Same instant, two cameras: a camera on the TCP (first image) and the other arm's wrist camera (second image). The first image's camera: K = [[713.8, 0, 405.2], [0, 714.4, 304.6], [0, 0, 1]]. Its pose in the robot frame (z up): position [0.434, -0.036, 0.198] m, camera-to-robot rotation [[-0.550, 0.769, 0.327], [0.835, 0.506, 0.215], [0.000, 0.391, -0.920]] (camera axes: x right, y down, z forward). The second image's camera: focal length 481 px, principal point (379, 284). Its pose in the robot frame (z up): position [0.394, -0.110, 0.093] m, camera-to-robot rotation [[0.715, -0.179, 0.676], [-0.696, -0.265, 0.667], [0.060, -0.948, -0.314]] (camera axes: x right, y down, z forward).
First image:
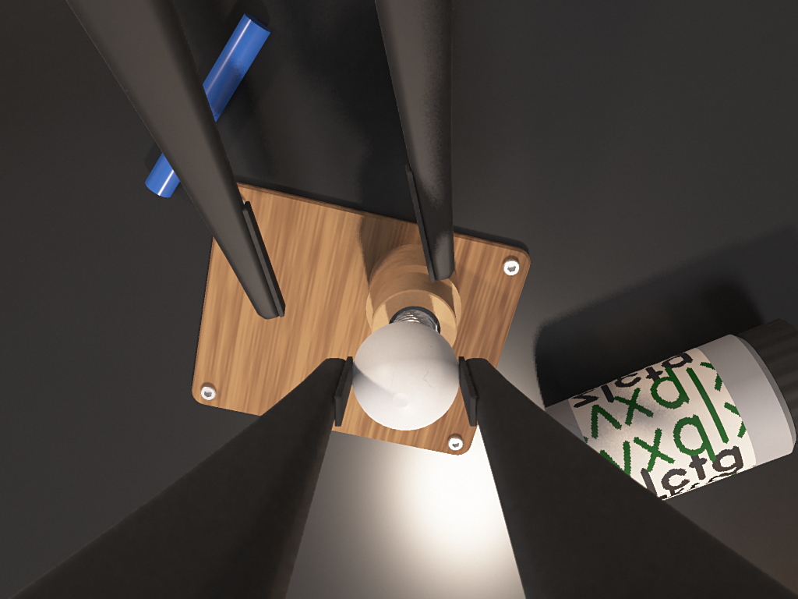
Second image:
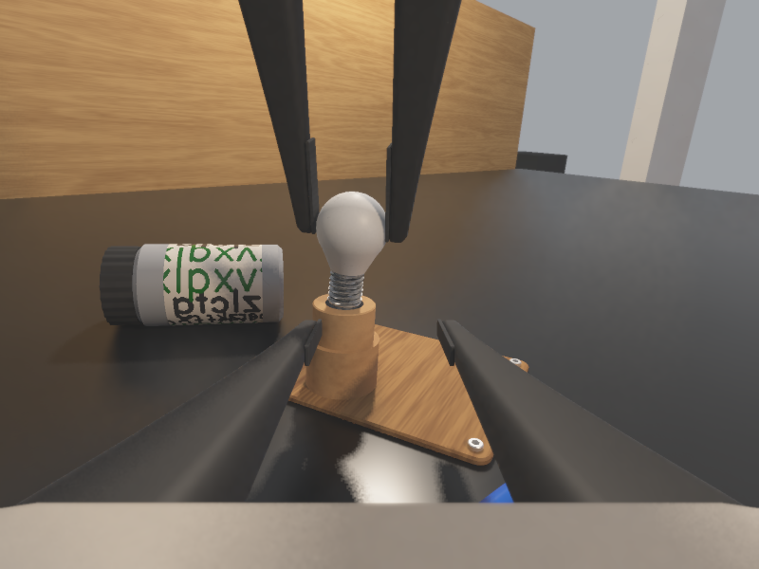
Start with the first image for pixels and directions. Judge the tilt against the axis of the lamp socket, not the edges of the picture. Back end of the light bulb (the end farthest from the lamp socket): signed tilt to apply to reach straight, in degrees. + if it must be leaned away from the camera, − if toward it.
3°
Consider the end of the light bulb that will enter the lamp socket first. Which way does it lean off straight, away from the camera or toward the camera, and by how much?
Away from the camera, 3°
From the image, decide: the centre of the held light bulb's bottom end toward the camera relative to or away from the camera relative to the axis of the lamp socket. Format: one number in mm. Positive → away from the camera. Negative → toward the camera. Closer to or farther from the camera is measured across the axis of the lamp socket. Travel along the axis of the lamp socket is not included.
-0.2
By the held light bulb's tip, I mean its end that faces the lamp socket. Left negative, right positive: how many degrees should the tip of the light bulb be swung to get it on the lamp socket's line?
-5°
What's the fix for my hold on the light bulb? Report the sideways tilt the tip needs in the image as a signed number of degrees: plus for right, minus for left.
-5°
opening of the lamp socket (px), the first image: (414, 330)
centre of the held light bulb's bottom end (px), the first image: (414, 330)
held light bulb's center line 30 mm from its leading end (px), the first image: (404, 382)
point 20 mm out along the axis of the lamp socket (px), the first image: (415, 367)
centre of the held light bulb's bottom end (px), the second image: (344, 301)
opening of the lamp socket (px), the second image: (344, 302)
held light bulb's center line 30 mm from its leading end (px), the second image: (353, 217)
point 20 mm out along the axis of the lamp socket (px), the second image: (346, 247)
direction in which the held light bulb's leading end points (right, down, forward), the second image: [-0.13, 0.92, 0.38]
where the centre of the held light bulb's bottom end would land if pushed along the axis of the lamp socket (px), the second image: (344, 303)
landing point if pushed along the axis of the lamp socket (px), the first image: (414, 329)
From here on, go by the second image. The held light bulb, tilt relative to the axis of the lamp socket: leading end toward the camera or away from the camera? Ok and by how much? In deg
away, 4°
